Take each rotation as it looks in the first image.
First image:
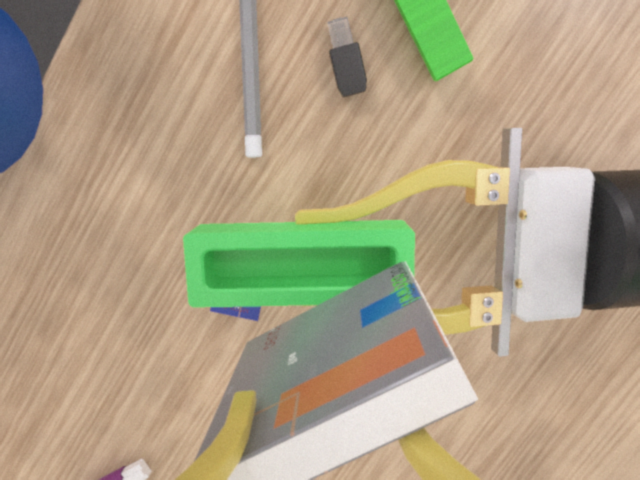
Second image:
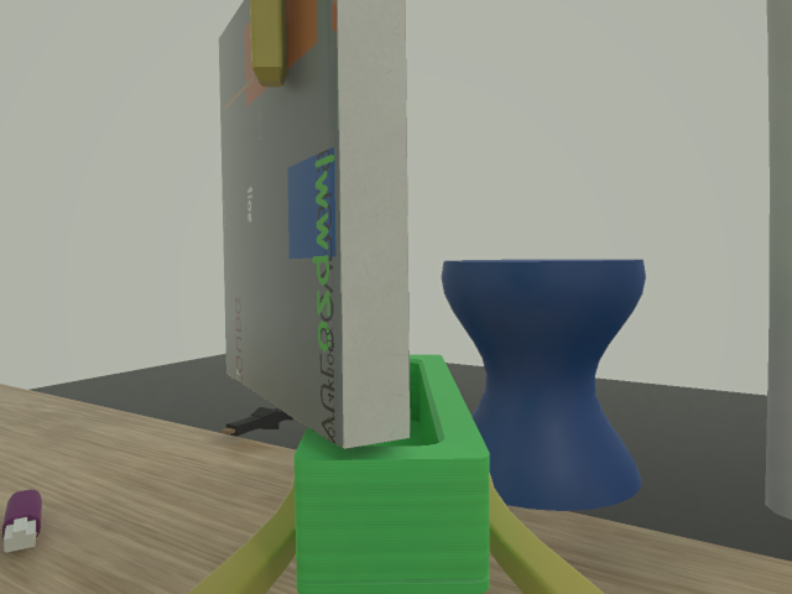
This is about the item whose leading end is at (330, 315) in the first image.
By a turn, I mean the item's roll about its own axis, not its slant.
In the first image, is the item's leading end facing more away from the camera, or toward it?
Away

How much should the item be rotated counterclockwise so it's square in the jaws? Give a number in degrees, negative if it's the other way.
-28

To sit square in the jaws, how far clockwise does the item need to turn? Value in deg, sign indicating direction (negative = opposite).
+28
